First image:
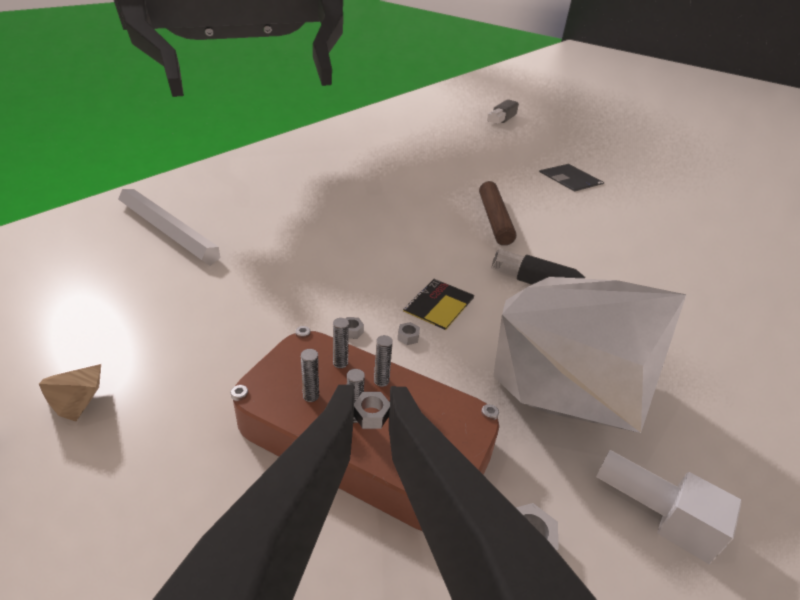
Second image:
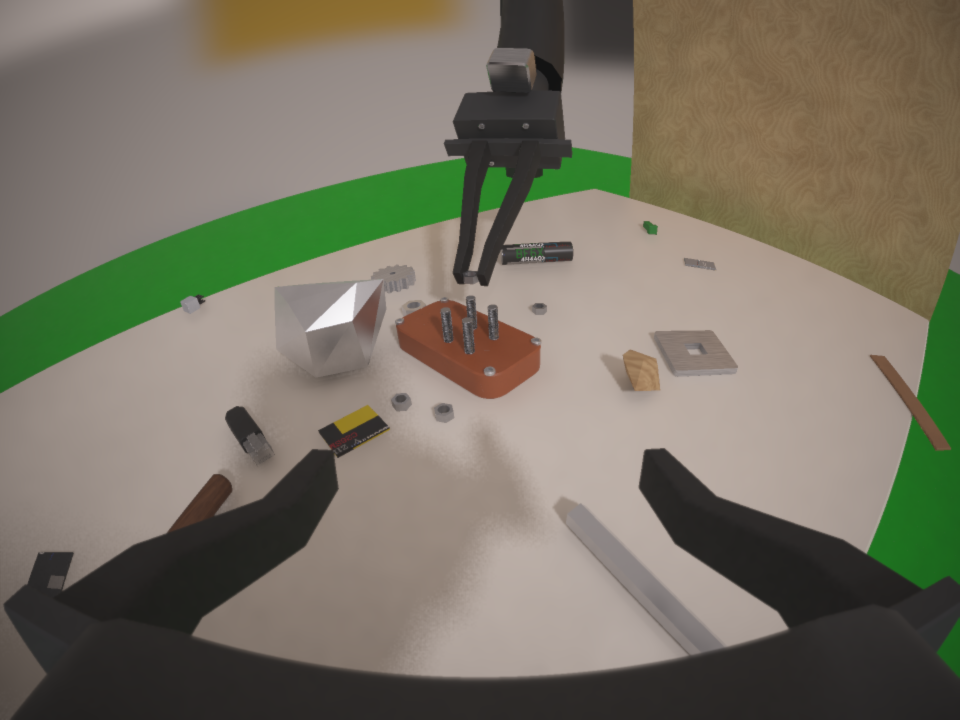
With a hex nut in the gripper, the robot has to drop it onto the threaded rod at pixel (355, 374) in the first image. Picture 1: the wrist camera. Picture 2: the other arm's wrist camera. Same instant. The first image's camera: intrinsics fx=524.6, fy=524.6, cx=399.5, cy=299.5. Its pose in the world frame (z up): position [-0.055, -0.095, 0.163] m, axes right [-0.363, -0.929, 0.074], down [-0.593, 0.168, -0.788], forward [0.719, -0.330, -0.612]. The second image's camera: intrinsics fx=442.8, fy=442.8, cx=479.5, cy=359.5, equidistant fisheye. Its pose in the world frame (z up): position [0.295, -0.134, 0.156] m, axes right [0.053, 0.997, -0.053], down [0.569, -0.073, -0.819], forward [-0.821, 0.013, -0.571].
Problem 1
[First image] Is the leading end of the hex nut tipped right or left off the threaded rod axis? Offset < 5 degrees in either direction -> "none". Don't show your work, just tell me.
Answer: none

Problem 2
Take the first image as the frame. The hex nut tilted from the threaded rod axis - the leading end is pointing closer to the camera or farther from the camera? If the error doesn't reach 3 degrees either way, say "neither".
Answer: neither

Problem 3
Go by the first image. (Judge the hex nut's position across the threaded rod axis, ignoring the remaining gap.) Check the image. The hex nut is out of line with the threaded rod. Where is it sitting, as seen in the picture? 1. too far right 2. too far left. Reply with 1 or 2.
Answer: 1

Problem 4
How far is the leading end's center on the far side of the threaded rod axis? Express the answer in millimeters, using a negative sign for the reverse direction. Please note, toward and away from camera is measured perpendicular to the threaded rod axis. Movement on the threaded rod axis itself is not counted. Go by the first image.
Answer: -18

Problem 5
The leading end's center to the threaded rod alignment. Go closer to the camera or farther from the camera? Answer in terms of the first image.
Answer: Farther
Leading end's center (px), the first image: (371, 415)
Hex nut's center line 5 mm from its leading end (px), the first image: (372, 404)
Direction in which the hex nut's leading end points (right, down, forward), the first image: [-0.07, 0.79, 0.61]
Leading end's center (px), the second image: (471, 281)
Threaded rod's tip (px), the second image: (470, 297)
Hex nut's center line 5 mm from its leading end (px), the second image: (470, 273)
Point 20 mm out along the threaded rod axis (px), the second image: (468, 266)
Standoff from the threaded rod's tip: 2 mm
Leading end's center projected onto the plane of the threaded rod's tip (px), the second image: (471, 283)
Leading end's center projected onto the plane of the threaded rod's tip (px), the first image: (371, 420)
